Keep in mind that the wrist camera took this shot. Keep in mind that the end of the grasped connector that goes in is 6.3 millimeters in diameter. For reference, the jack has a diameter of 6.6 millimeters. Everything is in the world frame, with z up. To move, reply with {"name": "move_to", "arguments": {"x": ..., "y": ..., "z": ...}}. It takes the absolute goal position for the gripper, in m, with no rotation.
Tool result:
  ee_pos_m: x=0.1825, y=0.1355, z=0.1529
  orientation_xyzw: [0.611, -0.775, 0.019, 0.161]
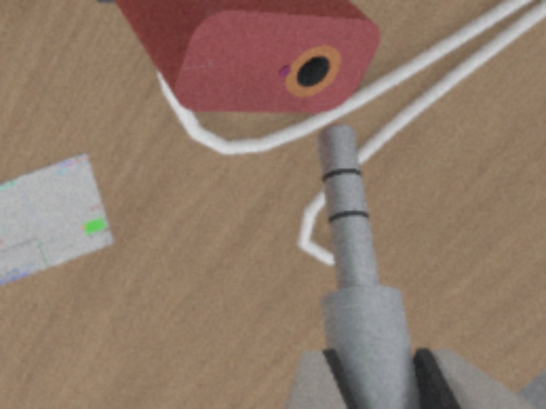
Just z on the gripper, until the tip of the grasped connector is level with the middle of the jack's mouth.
{"name": "move_to", "arguments": {"x": 0.1825, "y": 0.1355, "z": 0.1423}}

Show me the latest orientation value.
[0.611, -0.775, 0.019, 0.161]
